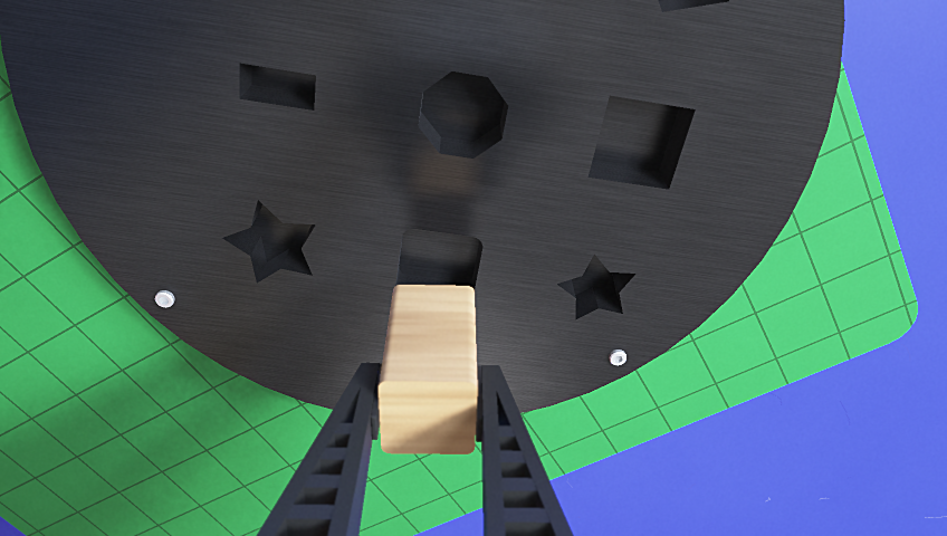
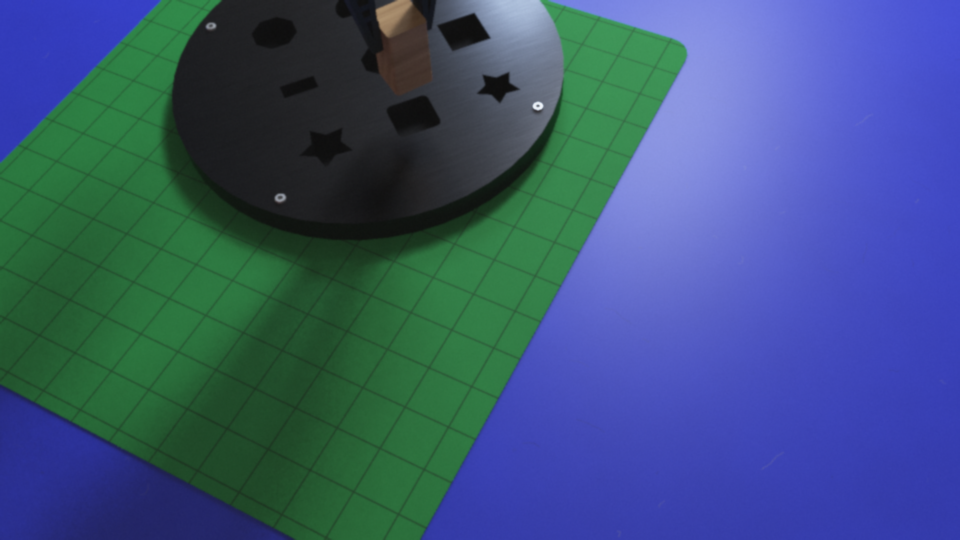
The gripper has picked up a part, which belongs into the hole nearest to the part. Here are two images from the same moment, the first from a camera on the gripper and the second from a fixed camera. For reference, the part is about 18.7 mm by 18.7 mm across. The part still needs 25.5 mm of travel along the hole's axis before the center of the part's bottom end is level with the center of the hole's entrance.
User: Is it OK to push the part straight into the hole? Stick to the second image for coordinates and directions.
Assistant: Not yet. Roll the part 8° clockwise, as seen from its tail end. Then push it straight in.
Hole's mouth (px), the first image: (438, 267)
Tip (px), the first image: (433, 318)
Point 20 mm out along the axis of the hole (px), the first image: (435, 309)
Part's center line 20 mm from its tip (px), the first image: (430, 372)
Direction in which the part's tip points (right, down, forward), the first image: [-0.02, -0.51, 0.86]
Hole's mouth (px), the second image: (413, 115)
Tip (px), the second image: (405, 75)
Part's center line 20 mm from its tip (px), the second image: (401, 42)
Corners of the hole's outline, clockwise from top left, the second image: (384, 108), (426, 93), (442, 123), (400, 138)
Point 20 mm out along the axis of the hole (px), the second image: (408, 85)
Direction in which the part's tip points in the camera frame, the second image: [0.04, 0.56, 0.83]
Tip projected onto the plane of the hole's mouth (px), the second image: (411, 114)
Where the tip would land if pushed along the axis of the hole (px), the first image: (437, 264)
